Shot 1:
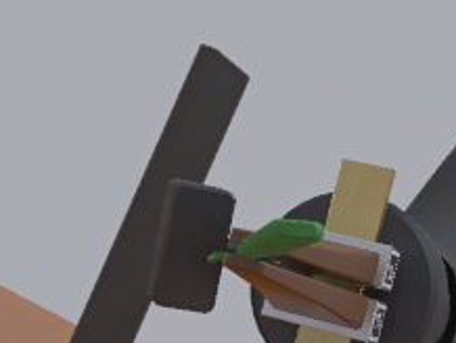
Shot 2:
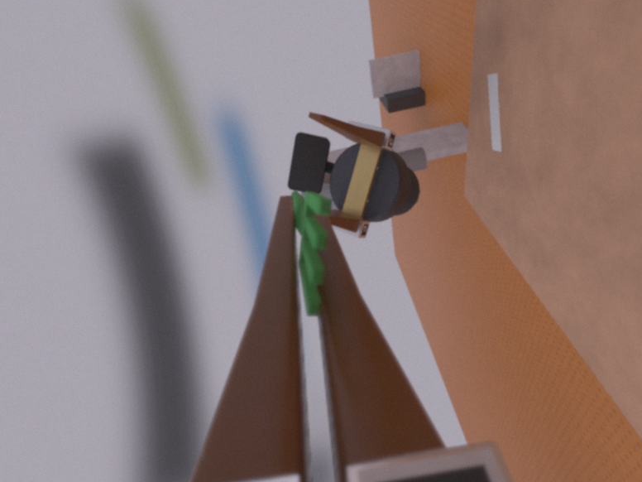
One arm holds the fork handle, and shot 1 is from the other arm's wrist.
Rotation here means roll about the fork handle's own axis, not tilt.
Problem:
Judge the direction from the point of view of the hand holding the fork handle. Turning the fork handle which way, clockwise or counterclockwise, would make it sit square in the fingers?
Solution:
counterclockwise
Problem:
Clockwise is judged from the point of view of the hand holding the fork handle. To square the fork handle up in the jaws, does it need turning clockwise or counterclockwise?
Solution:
counterclockwise
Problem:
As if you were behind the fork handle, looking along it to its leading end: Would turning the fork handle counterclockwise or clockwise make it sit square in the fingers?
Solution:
counterclockwise
